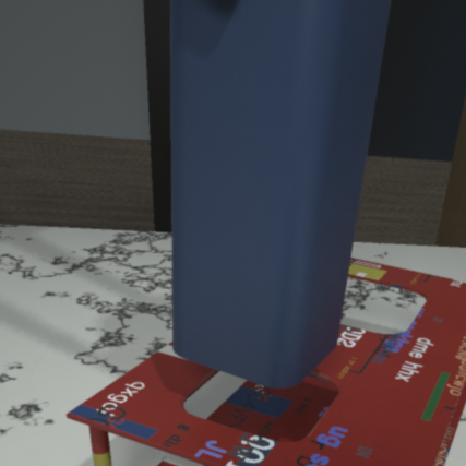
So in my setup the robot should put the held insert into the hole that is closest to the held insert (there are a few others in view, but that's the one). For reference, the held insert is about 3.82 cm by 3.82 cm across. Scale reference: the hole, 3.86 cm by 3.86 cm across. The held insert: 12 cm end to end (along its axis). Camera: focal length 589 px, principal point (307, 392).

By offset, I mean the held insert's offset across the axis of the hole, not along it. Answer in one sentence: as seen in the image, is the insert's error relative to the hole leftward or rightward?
Its error is leftward.
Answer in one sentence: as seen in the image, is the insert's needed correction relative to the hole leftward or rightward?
Its needed correction is rightward.
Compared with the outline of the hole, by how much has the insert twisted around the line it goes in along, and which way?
Clockwise, 2°.
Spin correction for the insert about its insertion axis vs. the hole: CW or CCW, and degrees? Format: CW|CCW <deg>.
CCW 2
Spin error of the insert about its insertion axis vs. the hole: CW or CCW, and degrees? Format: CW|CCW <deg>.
CW 2
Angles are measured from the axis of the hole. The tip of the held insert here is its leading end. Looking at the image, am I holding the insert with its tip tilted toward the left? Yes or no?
Yes
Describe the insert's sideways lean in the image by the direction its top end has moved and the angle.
Right, 2°
